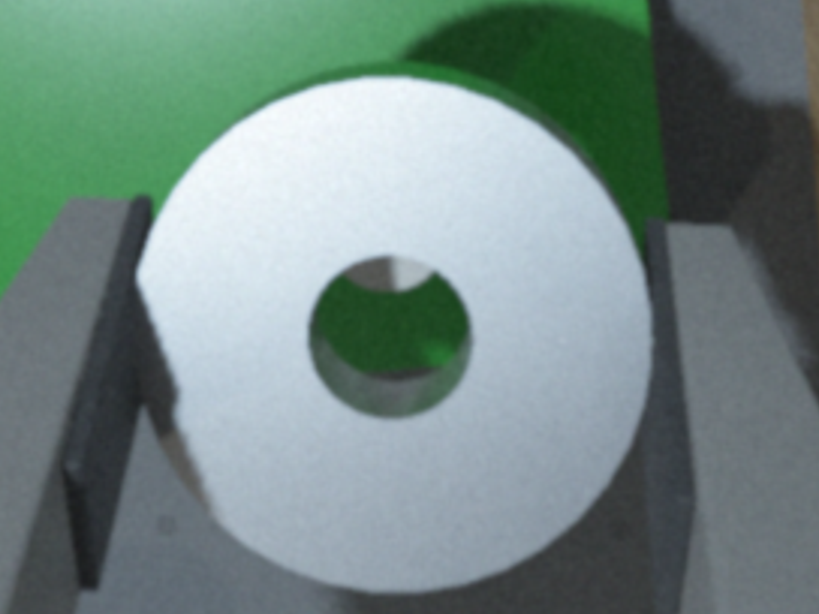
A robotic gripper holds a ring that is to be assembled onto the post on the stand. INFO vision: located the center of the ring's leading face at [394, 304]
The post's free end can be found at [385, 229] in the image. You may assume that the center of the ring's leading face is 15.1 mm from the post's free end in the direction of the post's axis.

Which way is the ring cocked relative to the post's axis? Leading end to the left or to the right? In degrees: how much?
left, 0.2°

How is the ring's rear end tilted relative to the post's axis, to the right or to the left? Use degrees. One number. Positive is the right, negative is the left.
0.2

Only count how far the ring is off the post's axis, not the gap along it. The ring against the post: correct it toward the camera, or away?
toward the camera

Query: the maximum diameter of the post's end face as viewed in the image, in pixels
126 px

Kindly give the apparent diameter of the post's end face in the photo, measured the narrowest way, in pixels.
122 px

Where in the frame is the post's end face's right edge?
[447, 240]

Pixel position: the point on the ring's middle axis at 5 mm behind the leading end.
[391, 324]

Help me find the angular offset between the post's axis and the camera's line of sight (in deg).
16.1°

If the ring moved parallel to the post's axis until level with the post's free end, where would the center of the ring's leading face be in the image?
[402, 250]

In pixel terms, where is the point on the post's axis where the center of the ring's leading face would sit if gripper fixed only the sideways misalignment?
[375, 280]
